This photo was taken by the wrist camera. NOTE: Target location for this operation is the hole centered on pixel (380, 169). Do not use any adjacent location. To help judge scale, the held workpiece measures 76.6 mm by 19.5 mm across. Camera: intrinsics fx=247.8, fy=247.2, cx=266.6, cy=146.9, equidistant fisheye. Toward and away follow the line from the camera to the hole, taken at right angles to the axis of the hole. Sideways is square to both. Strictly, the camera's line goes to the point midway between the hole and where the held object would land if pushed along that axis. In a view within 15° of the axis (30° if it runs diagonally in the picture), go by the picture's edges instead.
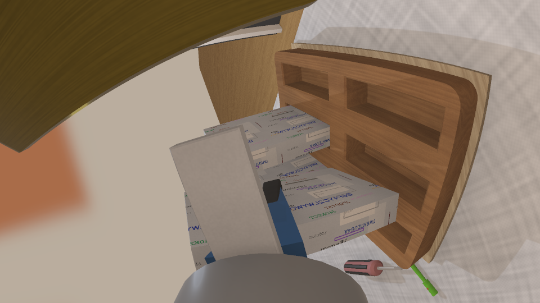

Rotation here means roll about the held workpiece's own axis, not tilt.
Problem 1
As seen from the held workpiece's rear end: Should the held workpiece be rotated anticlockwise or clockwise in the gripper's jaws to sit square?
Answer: Anticlockwise
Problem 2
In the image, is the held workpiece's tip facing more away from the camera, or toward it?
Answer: Away
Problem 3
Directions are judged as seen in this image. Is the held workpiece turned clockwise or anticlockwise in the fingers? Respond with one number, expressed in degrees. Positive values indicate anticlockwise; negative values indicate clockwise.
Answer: -3
